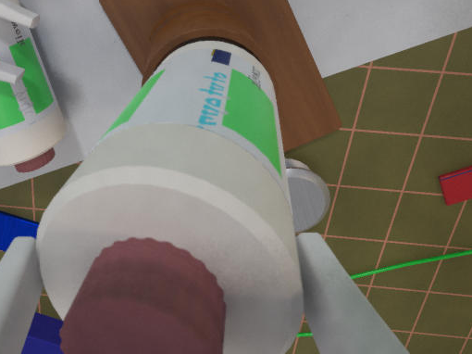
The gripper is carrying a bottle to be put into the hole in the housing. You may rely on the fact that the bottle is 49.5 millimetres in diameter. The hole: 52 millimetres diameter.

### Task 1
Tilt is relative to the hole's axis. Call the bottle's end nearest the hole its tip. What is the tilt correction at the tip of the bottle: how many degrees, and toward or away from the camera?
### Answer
3° toward the camera
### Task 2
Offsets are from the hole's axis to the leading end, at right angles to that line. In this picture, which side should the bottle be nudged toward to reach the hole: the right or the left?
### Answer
It should be nudged toward the left.
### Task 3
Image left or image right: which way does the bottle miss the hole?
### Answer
Image right
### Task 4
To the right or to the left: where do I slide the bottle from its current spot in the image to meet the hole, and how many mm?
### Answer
To the left, 1 mm
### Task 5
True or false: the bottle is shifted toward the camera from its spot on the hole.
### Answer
True
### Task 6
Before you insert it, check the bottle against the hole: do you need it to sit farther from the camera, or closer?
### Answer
Farther
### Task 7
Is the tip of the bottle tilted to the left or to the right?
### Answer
The tip is tilted to the right.
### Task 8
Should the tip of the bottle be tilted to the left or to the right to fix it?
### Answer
The tip should be tilted to the left.
